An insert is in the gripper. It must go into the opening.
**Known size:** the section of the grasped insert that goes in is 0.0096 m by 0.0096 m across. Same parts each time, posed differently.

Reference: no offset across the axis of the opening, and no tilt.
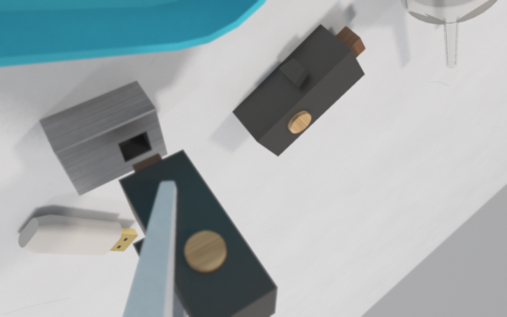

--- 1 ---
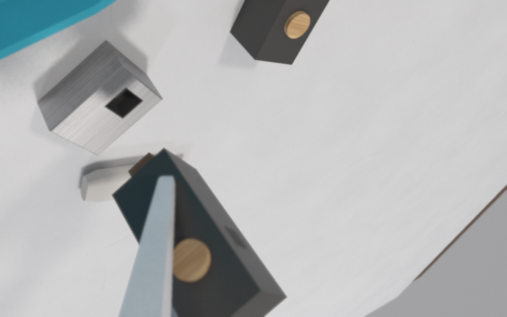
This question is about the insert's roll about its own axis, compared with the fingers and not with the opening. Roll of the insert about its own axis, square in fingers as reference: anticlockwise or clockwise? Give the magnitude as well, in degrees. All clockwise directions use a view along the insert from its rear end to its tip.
26.4 degrees anticlockwise
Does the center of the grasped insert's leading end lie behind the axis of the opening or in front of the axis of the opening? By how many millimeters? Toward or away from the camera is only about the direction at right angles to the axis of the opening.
1.3 mm behind
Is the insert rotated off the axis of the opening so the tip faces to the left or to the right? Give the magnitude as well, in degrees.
2.2 degrees left
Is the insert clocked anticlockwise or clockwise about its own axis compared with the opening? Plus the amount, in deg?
0.5 degrees clockwise
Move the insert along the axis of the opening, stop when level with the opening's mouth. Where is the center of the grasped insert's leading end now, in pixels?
[115, 110]

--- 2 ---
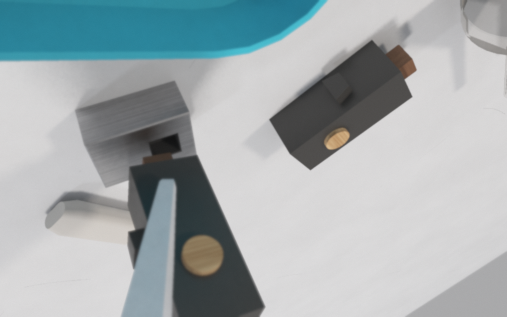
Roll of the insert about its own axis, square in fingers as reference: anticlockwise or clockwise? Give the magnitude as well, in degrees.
14.3 degrees clockwise
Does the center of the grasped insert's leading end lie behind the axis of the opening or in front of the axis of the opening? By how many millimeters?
0.3 mm behind
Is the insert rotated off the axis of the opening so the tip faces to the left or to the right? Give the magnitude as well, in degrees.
0.0 degrees
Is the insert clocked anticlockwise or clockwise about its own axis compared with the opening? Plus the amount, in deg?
14.5 degrees clockwise
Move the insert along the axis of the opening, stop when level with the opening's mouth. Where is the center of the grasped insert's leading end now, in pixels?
[151, 152]

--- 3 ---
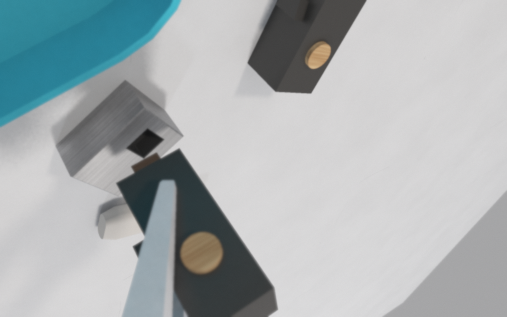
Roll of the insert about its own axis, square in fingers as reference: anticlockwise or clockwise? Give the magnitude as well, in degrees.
5.8 degrees anticlockwise
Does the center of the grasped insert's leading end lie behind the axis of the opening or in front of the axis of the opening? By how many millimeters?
3.1 mm in front
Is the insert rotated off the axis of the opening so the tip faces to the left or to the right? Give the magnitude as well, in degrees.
0.8 degrees right
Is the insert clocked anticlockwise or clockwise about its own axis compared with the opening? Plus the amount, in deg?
21.3 degrees clockwise
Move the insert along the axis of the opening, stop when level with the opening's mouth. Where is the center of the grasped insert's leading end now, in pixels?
[133, 144]

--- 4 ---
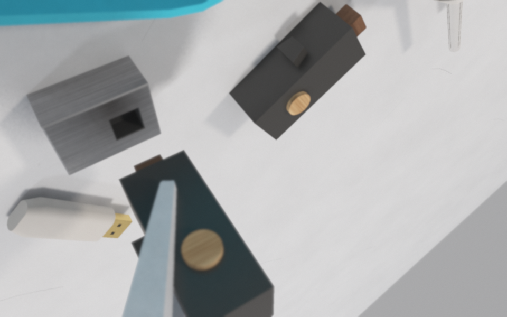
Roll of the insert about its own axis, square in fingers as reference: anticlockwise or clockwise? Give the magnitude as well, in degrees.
0.0 degrees
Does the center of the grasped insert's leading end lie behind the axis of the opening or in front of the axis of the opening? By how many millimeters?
10.2 mm behind
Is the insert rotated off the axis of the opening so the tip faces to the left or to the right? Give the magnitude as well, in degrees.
1.0 degrees right
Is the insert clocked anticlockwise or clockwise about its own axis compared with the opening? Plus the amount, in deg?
0.0 degrees
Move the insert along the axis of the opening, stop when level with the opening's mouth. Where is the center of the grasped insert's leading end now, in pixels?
[134, 143]

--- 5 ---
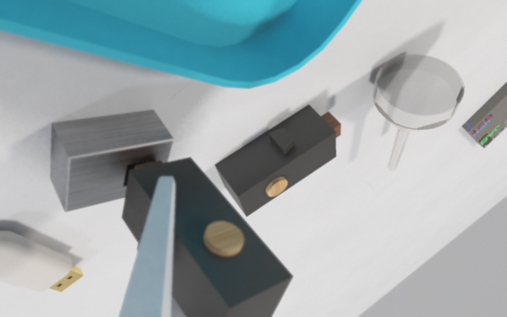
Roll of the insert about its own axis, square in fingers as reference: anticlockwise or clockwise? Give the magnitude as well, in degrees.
23.5 degrees clockwise
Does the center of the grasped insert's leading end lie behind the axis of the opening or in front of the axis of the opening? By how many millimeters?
0.2 mm in front
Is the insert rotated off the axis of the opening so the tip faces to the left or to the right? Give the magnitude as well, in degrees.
4.4 degrees left
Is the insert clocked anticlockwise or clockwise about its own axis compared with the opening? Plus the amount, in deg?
1.9 degrees clockwise
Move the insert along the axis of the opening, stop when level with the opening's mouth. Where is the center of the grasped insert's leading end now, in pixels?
[144, 170]

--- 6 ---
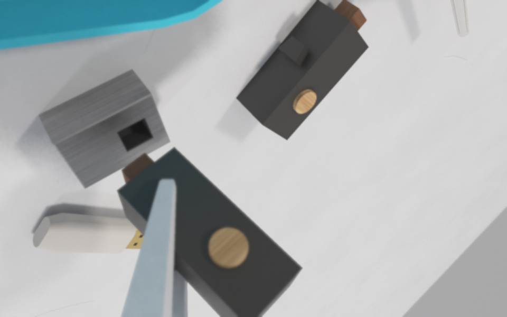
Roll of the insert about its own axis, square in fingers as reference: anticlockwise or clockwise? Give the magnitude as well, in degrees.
0.6 degrees anticlockwise
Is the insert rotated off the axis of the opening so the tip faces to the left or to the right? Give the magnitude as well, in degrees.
10.7 degrees left
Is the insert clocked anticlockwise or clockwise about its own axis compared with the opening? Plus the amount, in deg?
4.4 degrees clockwise
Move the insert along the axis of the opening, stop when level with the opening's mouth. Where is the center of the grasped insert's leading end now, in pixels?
[119, 143]
